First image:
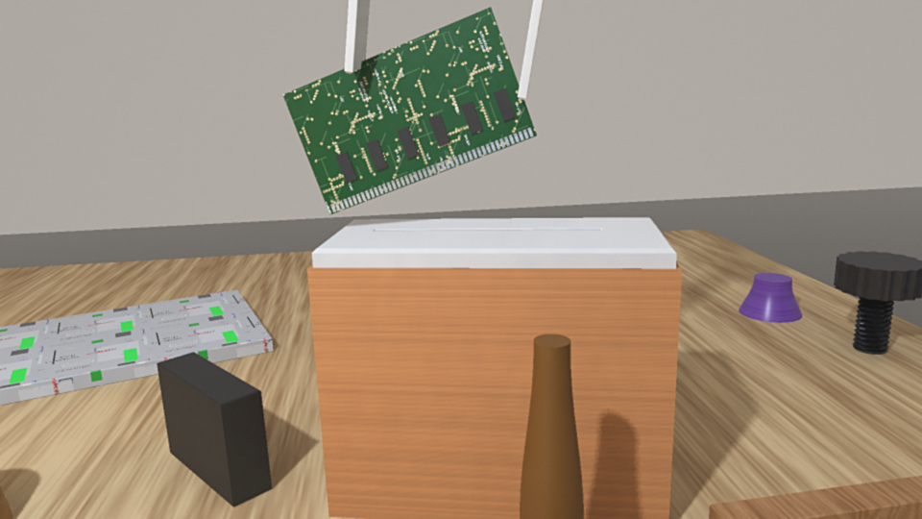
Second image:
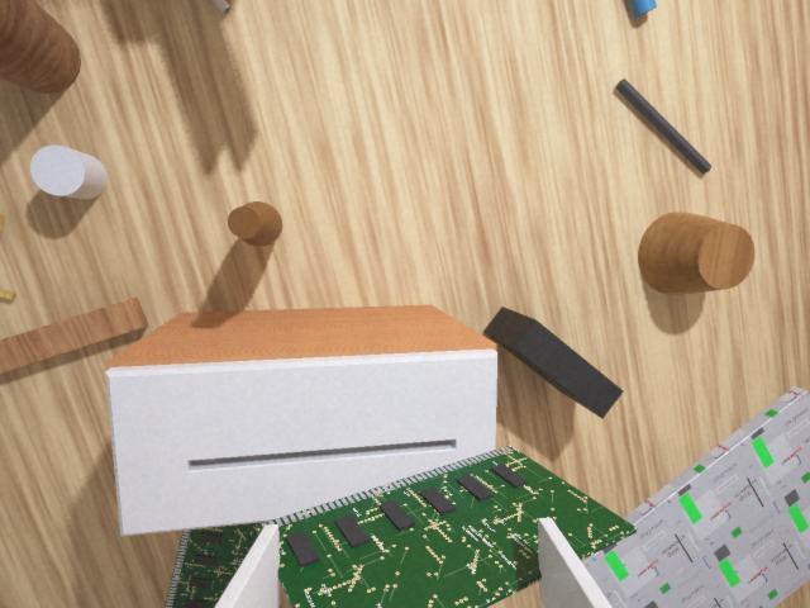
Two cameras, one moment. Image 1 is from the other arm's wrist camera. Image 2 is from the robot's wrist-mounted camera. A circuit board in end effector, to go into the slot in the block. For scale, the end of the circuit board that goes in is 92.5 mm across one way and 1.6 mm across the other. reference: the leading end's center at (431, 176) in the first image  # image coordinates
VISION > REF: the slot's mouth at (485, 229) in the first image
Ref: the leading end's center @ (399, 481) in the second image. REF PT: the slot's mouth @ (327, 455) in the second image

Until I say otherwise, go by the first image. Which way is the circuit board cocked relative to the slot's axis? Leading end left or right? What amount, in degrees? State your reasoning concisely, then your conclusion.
Leading end at (431, 176)
50 mm back along its center line: (387, 60)
If it were straight, that would be at (425, 50)
The difference has a component of 40.2 px left
At about 2.5 px/mm, that's 40.2 / 2.5 = 16.1 mm
Its back end leans asin(16.1 / 50) = 19° that way, so its leading end points right
Answer: 19° right
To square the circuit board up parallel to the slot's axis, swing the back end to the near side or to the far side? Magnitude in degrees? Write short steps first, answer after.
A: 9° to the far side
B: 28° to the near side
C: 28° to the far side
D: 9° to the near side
If it were straight, the circuit board would be seen about 82° from end-on
It's seen about 91° from end-on
Its back end leans 91 - 82 = 9° to the far side, so its leading end points to the near side
Answer: D
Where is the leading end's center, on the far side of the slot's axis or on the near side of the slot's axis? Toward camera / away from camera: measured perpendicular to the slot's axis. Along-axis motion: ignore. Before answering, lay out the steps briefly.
The first image: leading end at (431, 176), slot at (485, 229)
The second image: leading end at (399, 481), slot at (327, 455)
Let g be the gap along the axis, d the offset away from the first image's camera, and s the offset to the right in the first image
s ≈ -21.8 mm
In the first image it looks 22.4 mm out along the axis: 0.98 g + 0.21 d + 0.01 s = 22.4
In the second image it looks 11.3 mm out along the axis: 0.41 g + 0.91 d + 0.06 s = 11.3
Solving: g = 22.3 mm, d = 3.8 mm
Answer: far side
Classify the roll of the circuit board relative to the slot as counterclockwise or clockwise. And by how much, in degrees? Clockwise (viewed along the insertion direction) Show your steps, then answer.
Across its leading end, its midline runs from (335, 212) to (531, 137)
Matched to the slot, that would run from (336, 212) to (531, 137)
So it's rolled about 1° counterclockwise
Answer: 1° counterclockwise
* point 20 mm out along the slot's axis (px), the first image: (484, 181)
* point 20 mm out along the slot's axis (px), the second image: (330, 481)
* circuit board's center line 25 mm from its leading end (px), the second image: (443, 525)
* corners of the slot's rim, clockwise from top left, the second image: (189, 461), (454, 440), (454, 449), (190, 471)
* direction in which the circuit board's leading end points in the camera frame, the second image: [-0.50, -0.22, 0.84]
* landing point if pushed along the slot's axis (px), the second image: (389, 452)
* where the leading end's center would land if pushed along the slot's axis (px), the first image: (433, 229)
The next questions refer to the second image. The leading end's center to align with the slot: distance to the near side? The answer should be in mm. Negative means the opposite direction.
5.4
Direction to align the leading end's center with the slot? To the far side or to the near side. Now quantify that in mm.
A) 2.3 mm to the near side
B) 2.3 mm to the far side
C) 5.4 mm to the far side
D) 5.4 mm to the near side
D
